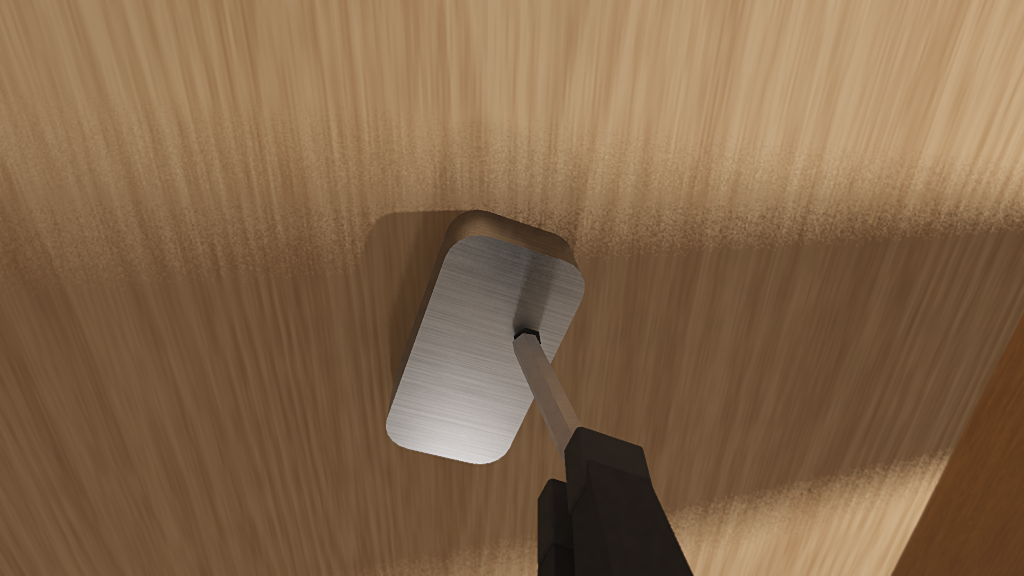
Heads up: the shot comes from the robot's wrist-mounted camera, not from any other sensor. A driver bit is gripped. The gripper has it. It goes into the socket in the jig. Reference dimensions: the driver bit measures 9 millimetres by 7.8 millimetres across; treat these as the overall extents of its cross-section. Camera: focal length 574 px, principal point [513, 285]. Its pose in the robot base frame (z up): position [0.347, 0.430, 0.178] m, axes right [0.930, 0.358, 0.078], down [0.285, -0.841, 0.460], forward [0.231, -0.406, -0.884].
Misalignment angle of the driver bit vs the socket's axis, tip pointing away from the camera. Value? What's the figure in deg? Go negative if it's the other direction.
-7

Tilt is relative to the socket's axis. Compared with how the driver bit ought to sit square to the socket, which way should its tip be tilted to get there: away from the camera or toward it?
Away from the camera
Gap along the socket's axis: 2.3 mm

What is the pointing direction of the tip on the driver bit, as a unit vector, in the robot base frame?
[-0.21, 0.01, -0.98]

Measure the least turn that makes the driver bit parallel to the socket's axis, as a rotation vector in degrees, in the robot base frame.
[-1, -12, 0]
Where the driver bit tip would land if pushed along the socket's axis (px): [523, 338]

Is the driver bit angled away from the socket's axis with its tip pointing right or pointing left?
Left
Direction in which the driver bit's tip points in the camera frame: [-0.27, -0.52, 0.81]
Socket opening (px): [527, 340]

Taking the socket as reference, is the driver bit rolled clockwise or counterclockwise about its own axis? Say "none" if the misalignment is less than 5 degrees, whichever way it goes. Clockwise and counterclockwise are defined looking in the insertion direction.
none

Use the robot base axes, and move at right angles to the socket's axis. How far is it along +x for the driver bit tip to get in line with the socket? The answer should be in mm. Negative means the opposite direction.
+1.4
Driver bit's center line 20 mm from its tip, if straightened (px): [530, 380]
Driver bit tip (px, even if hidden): [524, 342]

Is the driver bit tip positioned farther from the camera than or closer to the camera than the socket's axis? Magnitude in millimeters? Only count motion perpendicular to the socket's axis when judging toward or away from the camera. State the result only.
0.7 mm closer

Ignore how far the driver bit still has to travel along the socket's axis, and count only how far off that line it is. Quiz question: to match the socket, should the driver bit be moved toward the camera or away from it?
Away from it
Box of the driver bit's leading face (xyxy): [513, 333, 534, 351]
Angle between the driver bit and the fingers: 19 degrees
